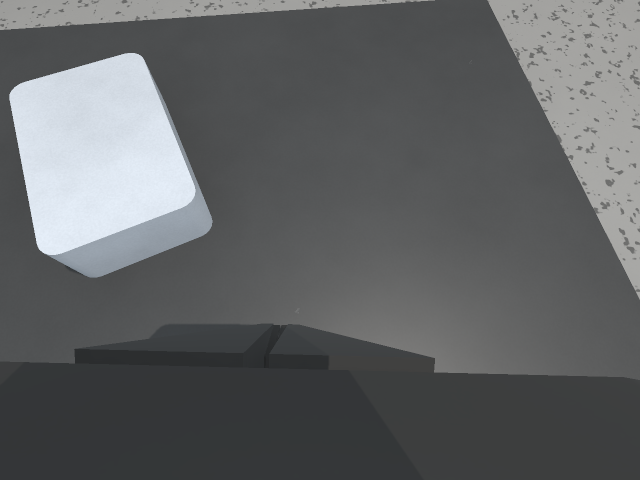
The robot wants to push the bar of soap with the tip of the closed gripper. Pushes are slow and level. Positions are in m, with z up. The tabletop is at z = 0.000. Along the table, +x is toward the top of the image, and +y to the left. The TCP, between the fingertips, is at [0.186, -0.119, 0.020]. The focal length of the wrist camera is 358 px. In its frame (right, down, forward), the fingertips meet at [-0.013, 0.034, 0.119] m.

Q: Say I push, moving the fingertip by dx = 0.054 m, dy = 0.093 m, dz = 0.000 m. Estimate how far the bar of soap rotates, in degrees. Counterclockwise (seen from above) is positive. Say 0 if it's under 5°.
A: -32

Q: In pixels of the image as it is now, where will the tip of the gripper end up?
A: [45, 198]

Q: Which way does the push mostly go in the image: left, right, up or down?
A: left

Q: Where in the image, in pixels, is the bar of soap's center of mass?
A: [113, 159]

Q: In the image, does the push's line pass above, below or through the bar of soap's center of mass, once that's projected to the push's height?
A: Below it
